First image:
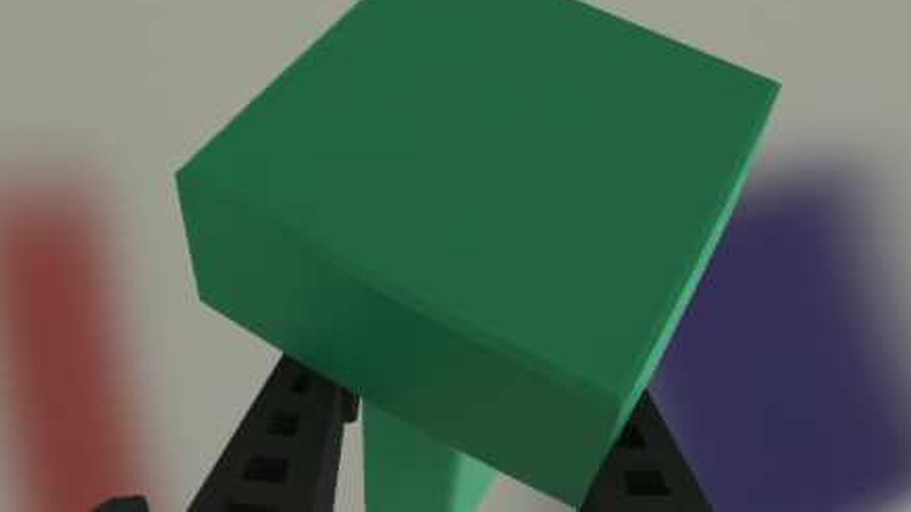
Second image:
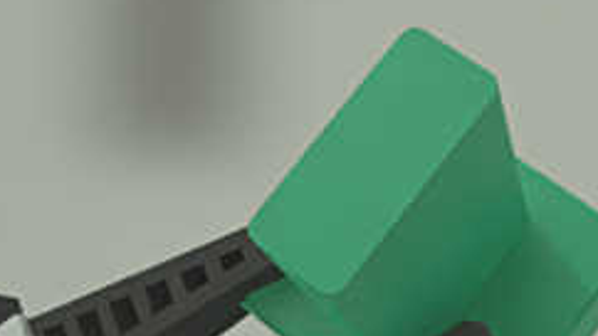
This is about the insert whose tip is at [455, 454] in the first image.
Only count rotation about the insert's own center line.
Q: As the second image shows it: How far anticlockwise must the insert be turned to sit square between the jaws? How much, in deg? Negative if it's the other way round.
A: -28
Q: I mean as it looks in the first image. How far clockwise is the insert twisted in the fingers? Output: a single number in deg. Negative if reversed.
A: 28
